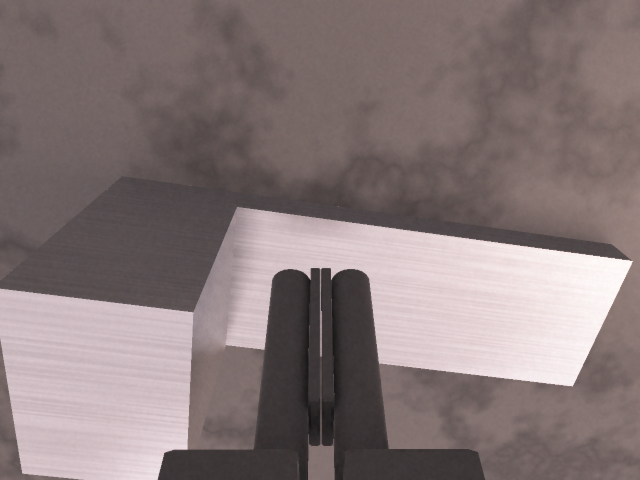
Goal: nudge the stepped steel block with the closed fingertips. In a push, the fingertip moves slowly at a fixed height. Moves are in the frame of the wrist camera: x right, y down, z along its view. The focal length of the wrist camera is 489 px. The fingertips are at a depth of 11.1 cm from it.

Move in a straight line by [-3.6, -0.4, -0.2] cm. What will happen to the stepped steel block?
It slides, and turns counterclockwise by about 15° (seen from above).

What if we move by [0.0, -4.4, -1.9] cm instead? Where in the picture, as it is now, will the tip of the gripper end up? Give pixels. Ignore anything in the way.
[320, 68]
